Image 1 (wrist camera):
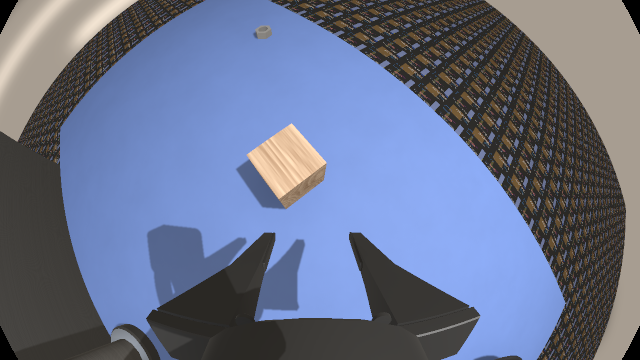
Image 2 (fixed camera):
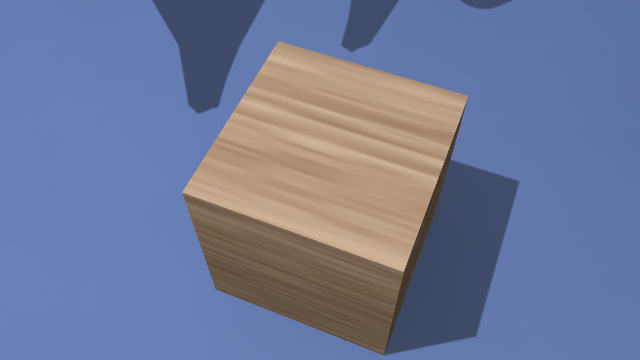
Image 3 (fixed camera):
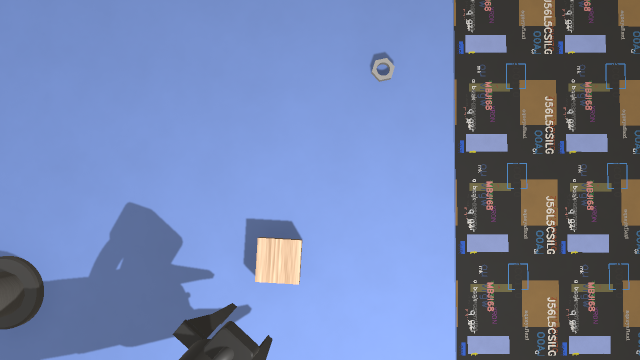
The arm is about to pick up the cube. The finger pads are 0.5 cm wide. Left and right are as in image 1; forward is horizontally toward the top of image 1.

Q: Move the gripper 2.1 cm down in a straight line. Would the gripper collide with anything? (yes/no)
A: no
